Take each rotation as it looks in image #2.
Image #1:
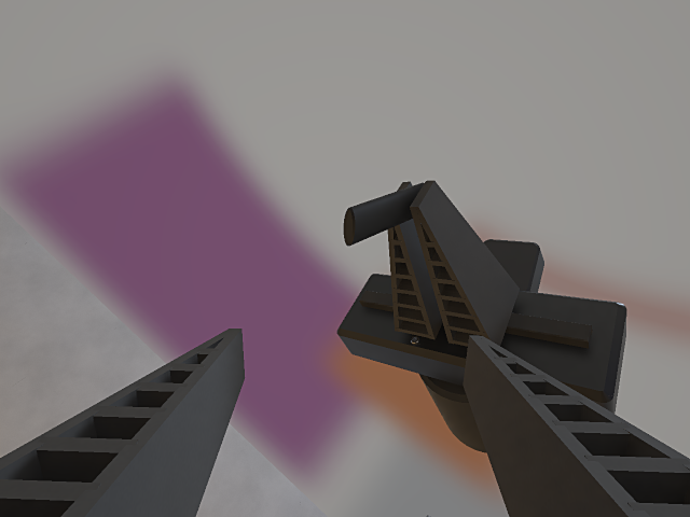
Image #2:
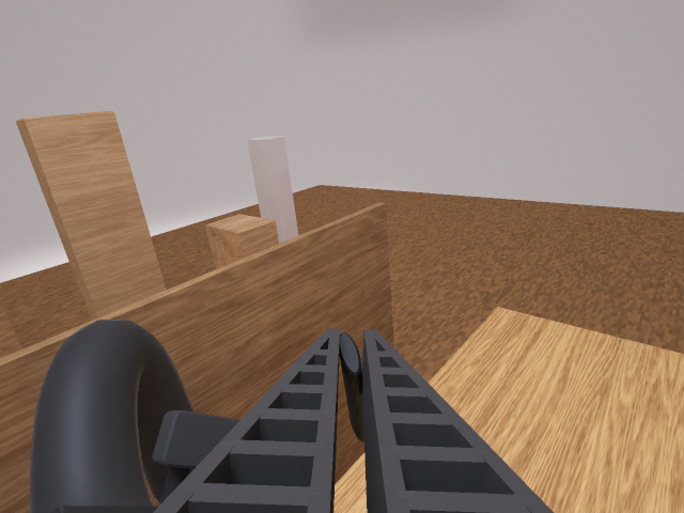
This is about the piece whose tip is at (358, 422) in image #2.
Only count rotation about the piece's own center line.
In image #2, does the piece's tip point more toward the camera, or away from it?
away

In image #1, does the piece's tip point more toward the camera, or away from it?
toward

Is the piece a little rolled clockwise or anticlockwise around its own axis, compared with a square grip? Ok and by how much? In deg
16 deg anticlockwise
